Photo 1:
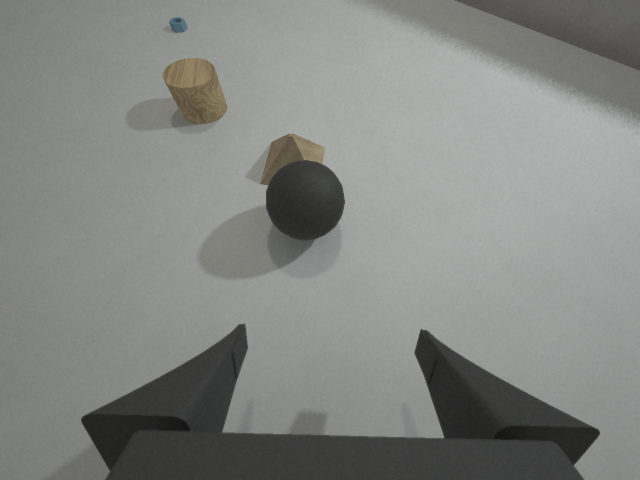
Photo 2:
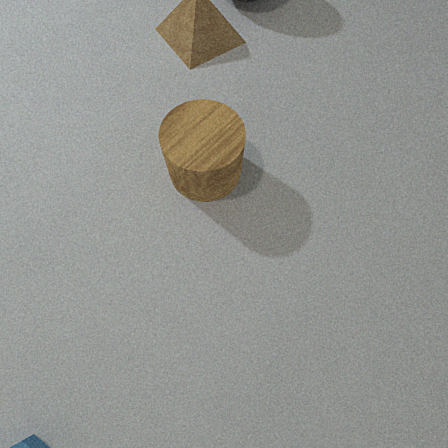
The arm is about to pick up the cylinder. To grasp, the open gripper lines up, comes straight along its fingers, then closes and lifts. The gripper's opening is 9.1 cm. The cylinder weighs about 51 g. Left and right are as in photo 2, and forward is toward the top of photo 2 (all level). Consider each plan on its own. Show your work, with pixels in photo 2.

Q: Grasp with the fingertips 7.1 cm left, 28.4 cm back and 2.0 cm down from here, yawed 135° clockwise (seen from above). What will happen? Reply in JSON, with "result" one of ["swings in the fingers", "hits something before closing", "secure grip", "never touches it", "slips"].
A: Open fingertips: (176, 153) and (326, 168)
Their height above the table: 3.2 cm
Way in: a finger hits the cylinder at (170, 160).
Answer: {"result": "hits something before closing"}

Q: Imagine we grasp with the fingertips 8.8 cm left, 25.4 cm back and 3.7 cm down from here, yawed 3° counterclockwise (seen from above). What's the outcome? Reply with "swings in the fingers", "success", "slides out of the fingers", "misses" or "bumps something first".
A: Open fingertips: (180, 99) and (268, 181)
Their height above the table: 1.4 cm
Way in: clear.
The fingers overlap it by 1.4 cm from their tips.
They meet a corner or a slope.
That's too steep for friction to hold.
Answer: slides out of the fingers

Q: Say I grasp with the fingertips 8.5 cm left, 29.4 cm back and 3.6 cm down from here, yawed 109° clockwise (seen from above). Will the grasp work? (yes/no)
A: Open fingertips: (157, 210) and (290, 167)
Their height above the table: 1.6 cm
Way in: clear.
The fingers overlap it by 0.6 cm from their tips.
They only catch its edge, so the first finger pushes it aside.
Answer: no
